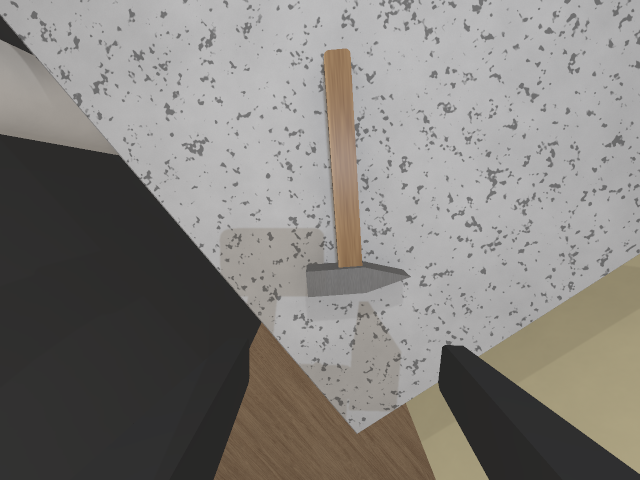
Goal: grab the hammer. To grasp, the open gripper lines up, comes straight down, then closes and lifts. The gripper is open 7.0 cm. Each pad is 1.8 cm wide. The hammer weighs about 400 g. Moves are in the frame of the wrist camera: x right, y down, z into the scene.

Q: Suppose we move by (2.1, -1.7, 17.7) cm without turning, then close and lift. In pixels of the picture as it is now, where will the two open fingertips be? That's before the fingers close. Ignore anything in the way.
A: (315, 266) and (384, 268)

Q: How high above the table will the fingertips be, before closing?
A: -0.2 cm

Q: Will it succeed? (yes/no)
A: no

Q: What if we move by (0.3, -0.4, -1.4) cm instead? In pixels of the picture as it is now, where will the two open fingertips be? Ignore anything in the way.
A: (246, 363) and (468, 371)

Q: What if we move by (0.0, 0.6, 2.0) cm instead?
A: (260, 353) and (420, 359)
